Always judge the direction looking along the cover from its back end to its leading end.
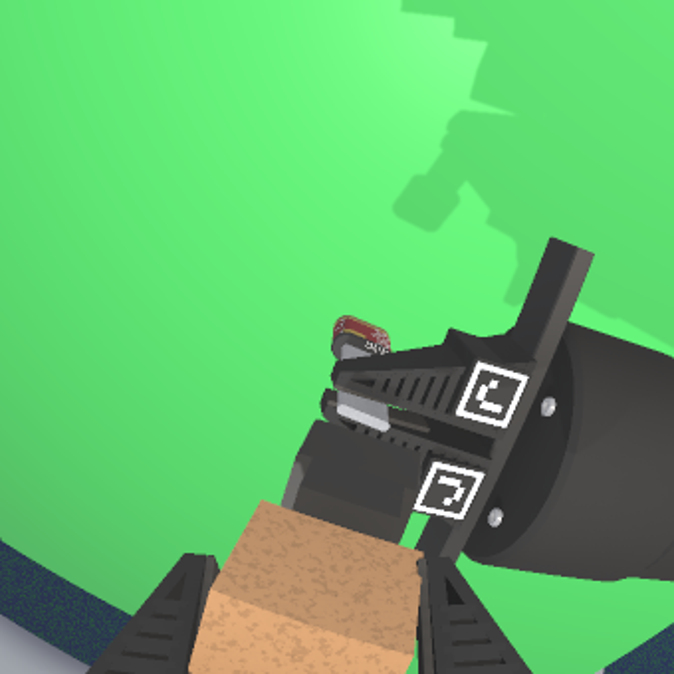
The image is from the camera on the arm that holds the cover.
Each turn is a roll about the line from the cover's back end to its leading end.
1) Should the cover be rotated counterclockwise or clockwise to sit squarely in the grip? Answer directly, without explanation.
counterclockwise

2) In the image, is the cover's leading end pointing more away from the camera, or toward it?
away
